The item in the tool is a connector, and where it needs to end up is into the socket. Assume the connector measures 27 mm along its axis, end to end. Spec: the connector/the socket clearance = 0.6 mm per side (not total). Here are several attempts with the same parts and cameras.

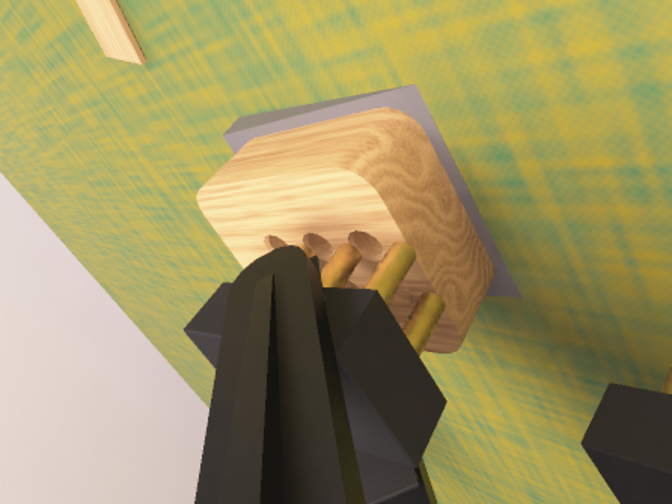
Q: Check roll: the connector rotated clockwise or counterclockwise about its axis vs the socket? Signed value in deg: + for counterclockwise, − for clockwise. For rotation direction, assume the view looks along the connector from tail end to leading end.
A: 0
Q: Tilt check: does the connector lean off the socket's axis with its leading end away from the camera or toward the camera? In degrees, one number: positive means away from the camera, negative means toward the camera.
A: 0
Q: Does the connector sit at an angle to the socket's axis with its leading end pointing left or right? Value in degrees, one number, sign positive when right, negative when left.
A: 0
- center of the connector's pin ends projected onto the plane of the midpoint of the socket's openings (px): (367, 271)

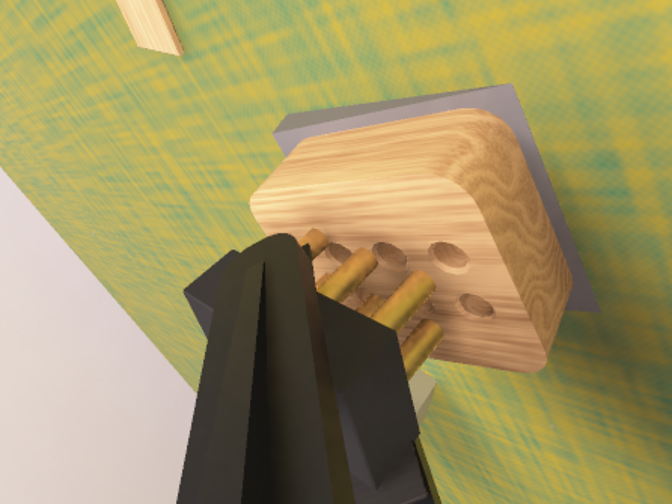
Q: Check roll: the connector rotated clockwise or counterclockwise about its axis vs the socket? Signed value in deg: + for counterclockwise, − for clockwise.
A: -15
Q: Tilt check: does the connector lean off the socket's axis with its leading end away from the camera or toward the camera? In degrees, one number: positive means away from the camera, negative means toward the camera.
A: -3
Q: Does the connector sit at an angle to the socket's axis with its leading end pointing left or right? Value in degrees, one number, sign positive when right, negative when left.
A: 10
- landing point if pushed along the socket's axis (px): (380, 270)

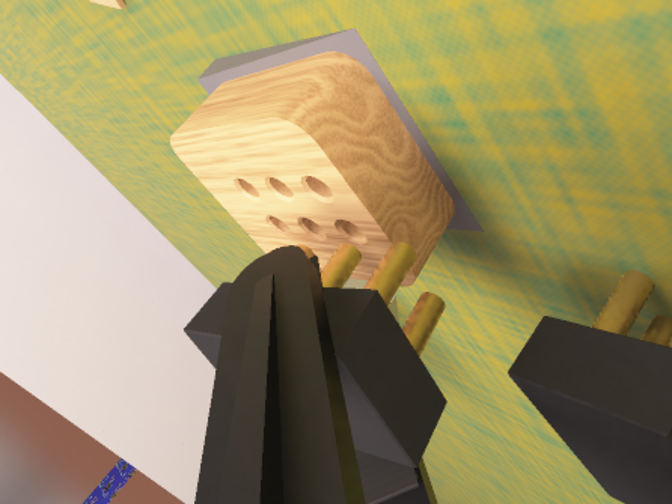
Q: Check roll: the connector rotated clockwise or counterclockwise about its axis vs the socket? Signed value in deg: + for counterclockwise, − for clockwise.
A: 0
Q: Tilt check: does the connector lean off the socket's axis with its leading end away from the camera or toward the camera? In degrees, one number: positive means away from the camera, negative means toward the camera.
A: 10
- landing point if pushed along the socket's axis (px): (381, 249)

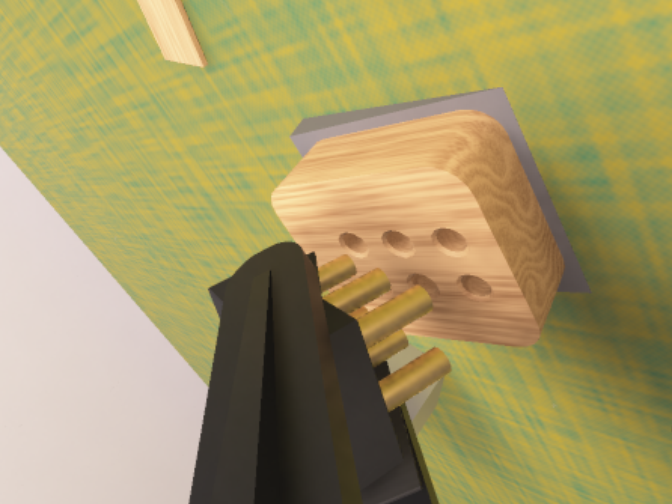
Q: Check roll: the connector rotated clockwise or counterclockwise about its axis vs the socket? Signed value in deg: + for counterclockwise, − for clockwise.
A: 0
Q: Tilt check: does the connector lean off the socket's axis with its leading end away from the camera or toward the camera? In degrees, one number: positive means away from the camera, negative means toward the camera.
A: -6
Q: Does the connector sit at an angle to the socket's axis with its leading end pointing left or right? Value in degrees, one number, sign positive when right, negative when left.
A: 26
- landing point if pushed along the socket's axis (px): (424, 253)

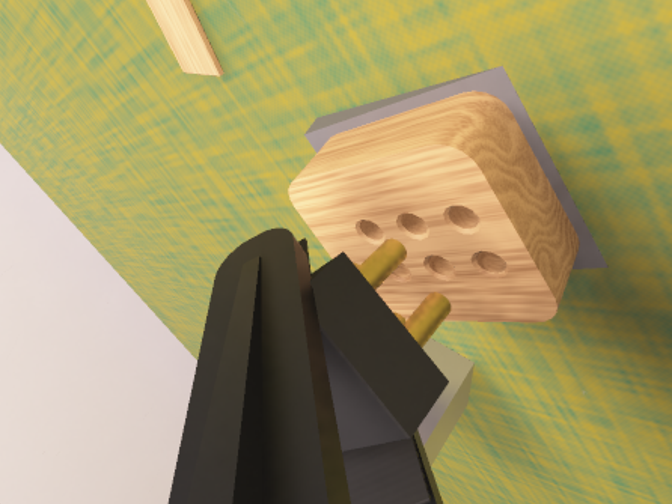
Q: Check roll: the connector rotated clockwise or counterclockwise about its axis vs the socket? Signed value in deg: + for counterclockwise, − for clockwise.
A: 20
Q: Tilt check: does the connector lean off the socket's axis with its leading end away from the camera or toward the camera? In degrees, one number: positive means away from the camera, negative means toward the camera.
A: 8
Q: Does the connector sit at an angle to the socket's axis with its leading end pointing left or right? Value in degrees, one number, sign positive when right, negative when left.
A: 9
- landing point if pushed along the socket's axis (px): (416, 233)

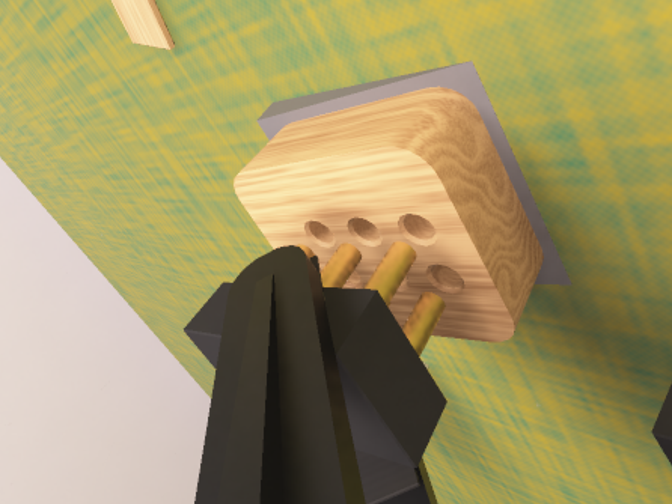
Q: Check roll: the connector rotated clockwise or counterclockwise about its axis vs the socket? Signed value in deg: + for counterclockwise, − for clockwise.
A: 0
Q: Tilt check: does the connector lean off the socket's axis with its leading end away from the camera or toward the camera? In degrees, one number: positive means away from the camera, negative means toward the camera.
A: 0
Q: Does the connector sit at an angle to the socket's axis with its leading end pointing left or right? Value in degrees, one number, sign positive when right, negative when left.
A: 0
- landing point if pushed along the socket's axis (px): (378, 255)

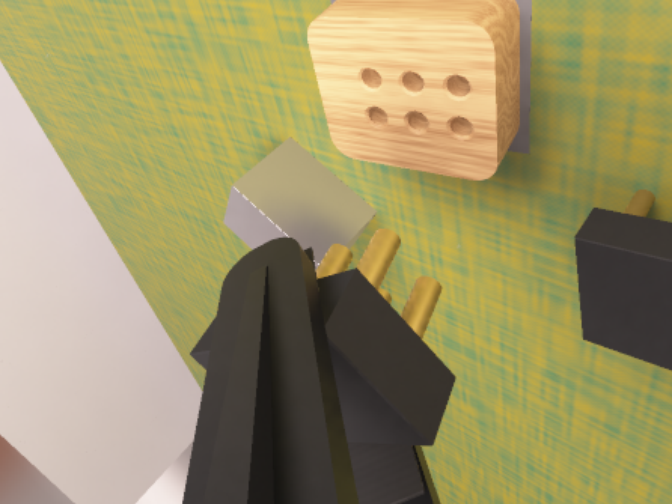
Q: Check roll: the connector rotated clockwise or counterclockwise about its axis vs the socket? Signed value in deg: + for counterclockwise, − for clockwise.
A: 32
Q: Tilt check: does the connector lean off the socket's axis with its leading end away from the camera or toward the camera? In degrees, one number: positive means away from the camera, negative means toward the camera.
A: 3
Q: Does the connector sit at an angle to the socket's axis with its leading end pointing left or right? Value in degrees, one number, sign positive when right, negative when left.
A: -4
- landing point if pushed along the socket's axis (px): (469, 110)

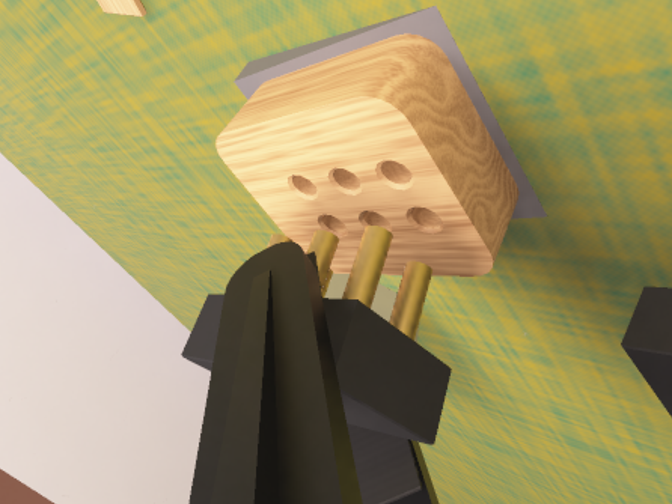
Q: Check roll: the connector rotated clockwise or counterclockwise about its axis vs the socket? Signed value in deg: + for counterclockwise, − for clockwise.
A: 2
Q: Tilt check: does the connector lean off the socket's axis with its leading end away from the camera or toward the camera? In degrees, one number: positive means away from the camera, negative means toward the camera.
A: -7
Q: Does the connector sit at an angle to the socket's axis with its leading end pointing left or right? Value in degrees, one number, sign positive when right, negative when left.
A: -10
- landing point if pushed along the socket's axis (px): (376, 201)
